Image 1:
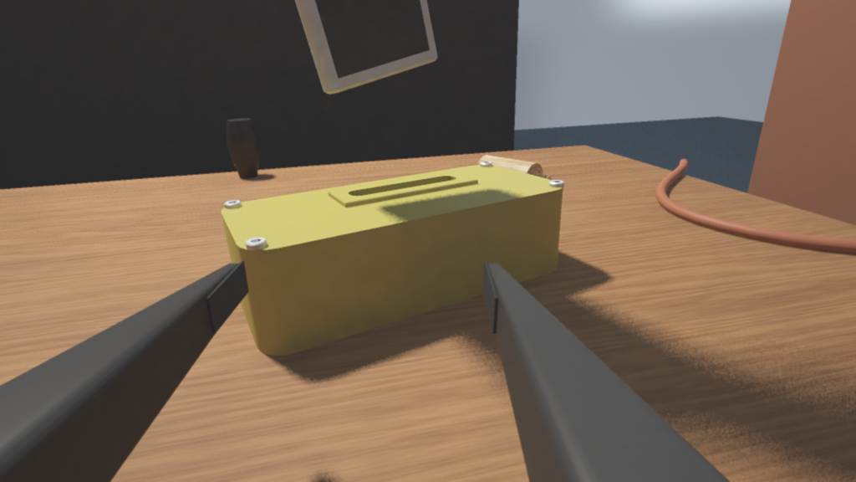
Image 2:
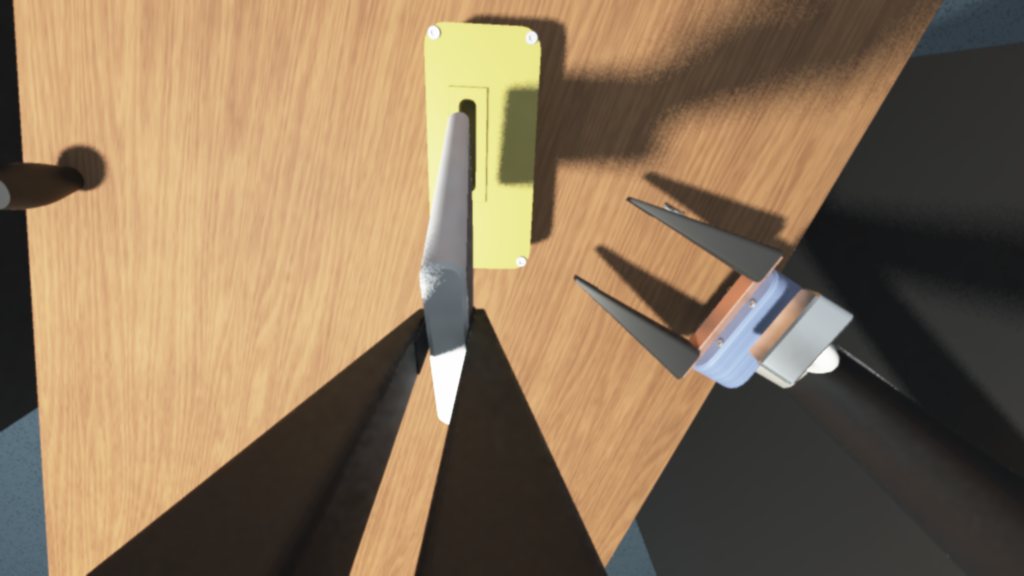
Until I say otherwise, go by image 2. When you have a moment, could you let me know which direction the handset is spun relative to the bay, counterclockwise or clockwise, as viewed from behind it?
Counterclockwise
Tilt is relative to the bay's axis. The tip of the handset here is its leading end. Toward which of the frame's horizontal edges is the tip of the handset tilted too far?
Toward the top edge
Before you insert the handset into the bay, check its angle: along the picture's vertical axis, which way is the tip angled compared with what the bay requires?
Up
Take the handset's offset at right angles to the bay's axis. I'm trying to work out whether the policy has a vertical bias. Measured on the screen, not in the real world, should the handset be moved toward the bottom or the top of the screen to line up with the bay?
Top
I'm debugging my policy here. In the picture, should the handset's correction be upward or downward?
Upward
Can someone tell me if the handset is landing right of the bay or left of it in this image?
It's landing left of it.
